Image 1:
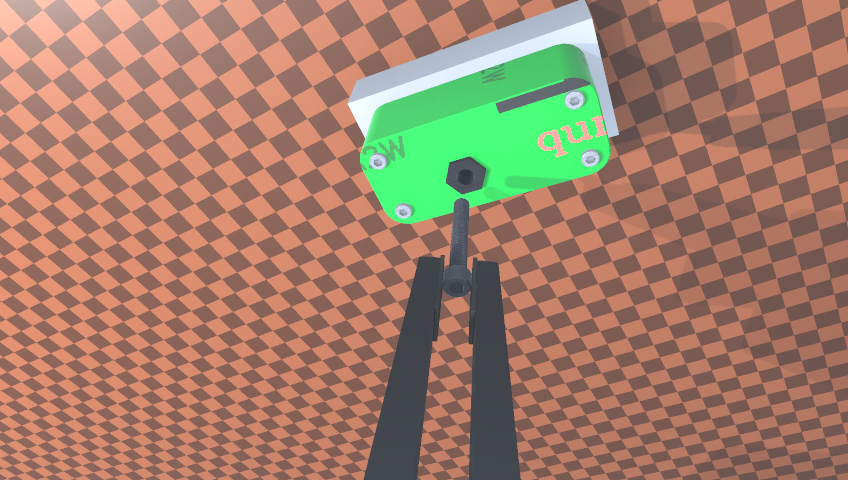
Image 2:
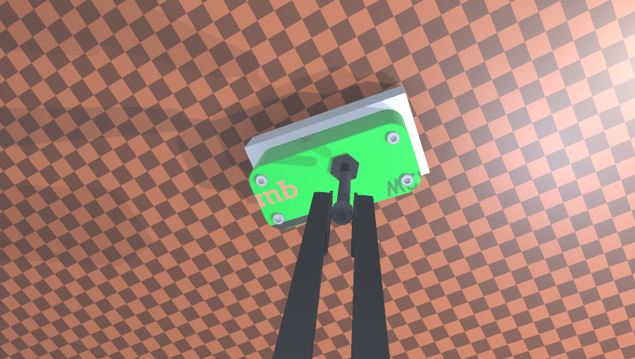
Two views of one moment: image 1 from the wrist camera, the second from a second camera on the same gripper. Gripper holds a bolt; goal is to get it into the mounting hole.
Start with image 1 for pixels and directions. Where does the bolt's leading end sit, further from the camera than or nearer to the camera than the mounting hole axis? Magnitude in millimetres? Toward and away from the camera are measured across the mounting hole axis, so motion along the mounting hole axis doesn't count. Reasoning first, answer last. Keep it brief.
Image 1: leading end at (461, 204), mounting hole at (465, 177)
Image 2: leading end at (345, 176), mounting hole at (344, 168)
Let g be the gap along the axis, d the offset away from image 1's camera, and s the offset to the right in image 1
s ≈ -0.6 mm
In image 1 it looks 6.7 mm out along the axis: 0.54 g + 0.84 d = 6.7
In image 2 it looks 2.4 mm out along the axis: 0.35 g - 0.93 d + 0.04 s = 2.4
Solving: g = 10.4 mm, d = 1.3 mm
So: 1.3 mm further

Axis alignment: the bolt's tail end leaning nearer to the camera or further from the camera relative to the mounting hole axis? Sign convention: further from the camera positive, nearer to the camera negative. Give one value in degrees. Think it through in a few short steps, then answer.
If it were straight, the bolt would be seen about 35° from end-on
It's seen about 35° from end-on
Its tail end leans 35 - 35 = 0°
So: 0

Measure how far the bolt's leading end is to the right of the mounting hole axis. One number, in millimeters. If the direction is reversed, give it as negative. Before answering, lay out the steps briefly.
Leading end at (461, 204), mounting hole at (465, 177)
Gap along the axis ≈ 10.5 mm
Pushed straight in, it lands at (463, 181)
Its miss has a component of 2.4 px to the left
Scale that way ≈ 3.8 px/mm
Offset = 2.4 / 3.8 = 0.6 mm
So: -0.6
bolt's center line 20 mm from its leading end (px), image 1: (458, 255)
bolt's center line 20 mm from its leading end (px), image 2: (343, 200)
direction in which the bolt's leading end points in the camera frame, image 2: [0.09, -0.37, 0.92]
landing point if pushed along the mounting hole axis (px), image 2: (346, 165)

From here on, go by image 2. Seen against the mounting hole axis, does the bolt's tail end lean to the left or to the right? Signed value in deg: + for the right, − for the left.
0

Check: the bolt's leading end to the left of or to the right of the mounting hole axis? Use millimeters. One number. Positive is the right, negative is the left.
0.6
